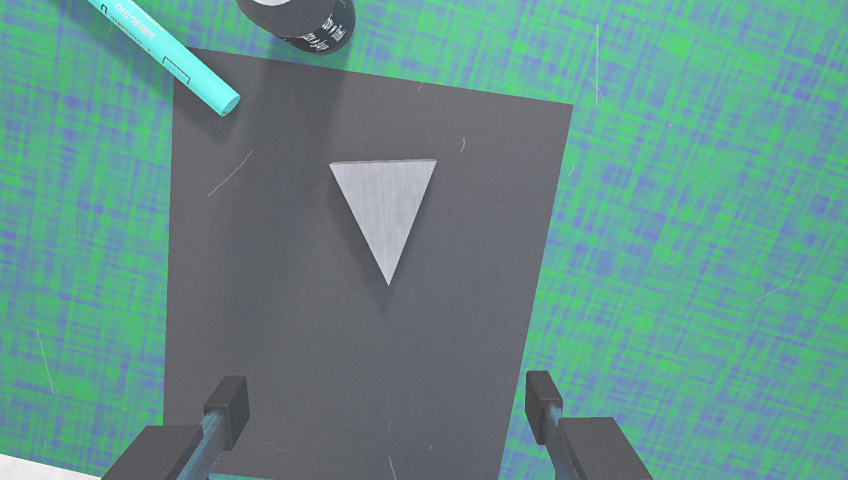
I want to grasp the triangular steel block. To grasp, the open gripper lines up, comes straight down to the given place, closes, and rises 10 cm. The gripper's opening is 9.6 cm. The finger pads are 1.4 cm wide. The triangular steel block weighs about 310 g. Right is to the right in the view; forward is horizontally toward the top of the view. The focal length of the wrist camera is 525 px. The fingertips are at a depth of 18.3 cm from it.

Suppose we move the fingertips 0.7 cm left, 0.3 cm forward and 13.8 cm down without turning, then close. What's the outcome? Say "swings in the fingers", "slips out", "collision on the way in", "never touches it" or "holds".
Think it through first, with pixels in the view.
Open fingertips: [305, 271] and [465, 269]
Their height above the table: 2.1 cm
Way in: clear.
Between the pads: nothing. They close 0.4 cm short of it.
Answer: never touches it

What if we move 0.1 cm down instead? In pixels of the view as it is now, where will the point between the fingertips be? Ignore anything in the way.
[387, 392]

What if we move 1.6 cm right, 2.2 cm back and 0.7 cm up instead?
[435, 461]

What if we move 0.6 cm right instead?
[404, 393]

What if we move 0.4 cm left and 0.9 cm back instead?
[375, 417]

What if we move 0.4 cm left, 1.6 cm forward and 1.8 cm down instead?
[379, 331]

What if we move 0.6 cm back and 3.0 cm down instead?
[391, 369]
